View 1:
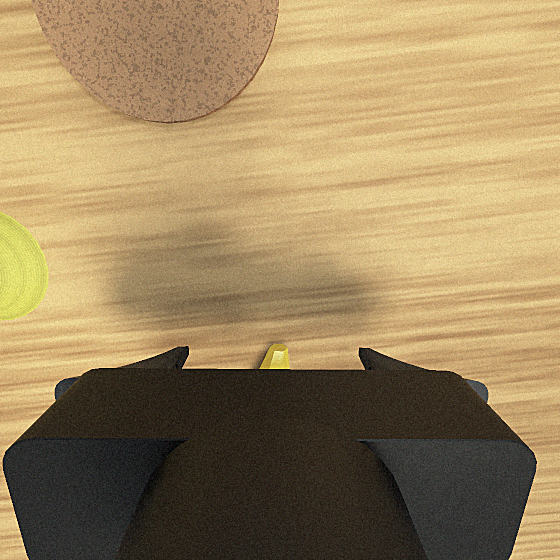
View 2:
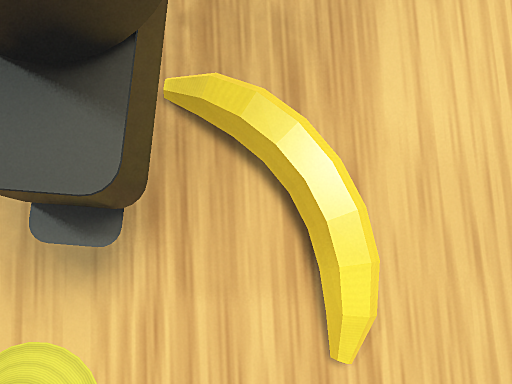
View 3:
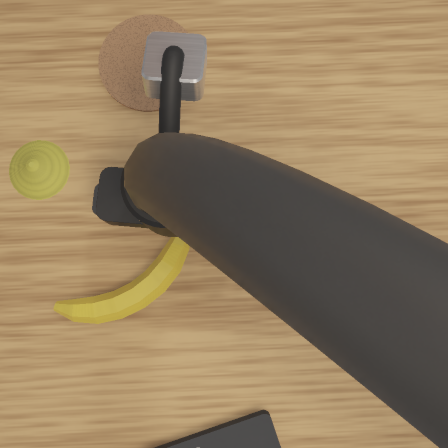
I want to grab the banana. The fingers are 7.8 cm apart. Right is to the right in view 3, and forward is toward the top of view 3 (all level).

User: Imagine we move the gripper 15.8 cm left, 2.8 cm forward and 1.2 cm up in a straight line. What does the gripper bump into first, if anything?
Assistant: Nothing
